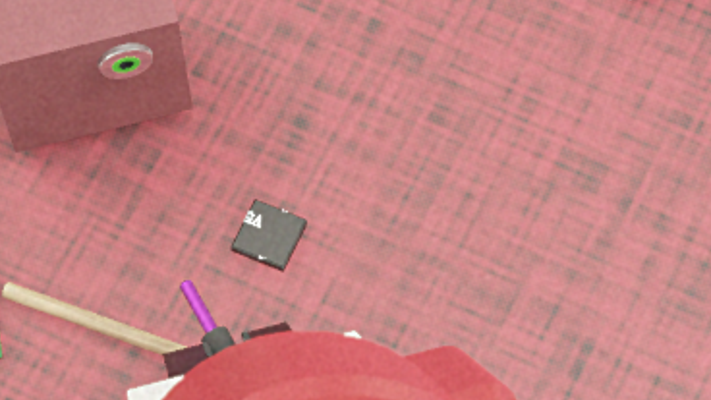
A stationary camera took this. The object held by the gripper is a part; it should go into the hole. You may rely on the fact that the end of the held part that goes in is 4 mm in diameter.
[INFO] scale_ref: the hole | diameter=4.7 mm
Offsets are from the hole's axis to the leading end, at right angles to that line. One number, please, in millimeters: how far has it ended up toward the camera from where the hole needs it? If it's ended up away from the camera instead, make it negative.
-10.5 mm
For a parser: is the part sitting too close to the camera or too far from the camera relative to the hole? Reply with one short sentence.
It is too far from the camera.
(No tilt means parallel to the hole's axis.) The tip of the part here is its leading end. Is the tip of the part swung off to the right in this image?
No.
